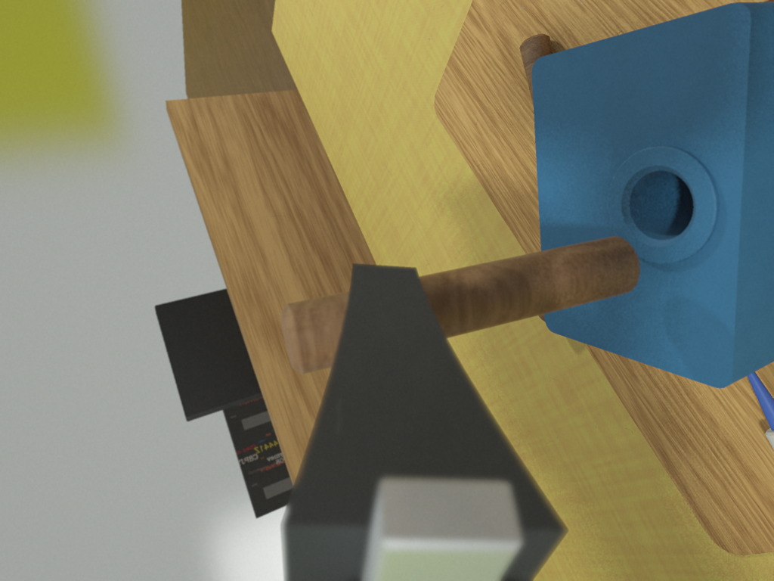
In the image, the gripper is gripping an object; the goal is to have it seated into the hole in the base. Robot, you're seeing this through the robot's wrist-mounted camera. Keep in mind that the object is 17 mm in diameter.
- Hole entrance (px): [655, 206]
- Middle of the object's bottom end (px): [621, 264]
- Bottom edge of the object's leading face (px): [627, 286]
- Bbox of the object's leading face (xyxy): [605, 241, 639, 287]
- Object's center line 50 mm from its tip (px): [468, 299]
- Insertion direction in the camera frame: [0.87, -0.24, 0.42]
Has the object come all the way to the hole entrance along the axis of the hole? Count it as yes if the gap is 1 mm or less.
No
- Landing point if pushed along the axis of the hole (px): [641, 257]
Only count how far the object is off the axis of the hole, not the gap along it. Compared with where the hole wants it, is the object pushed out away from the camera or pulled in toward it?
Pushed out
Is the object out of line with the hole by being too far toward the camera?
No
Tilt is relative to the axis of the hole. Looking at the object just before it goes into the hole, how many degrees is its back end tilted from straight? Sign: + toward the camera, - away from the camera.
-8°
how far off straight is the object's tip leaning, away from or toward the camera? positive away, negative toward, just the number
-8°
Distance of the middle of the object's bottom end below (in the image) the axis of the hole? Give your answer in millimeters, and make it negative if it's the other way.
13
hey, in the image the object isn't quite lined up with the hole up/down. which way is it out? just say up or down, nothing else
down
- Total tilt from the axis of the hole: 9 degrees
